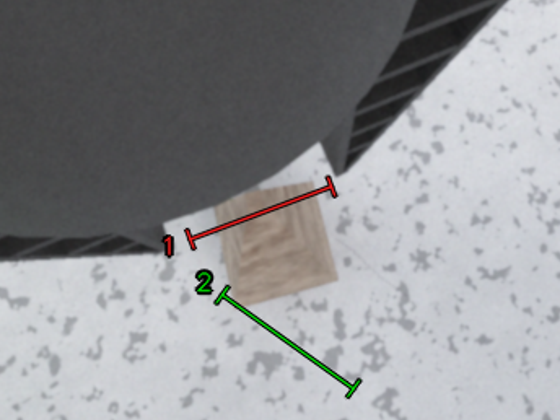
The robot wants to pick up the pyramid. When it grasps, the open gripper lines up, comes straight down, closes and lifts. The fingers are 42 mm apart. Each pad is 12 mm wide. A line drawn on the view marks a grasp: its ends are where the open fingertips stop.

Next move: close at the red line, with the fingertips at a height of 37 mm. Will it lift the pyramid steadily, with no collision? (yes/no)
yes
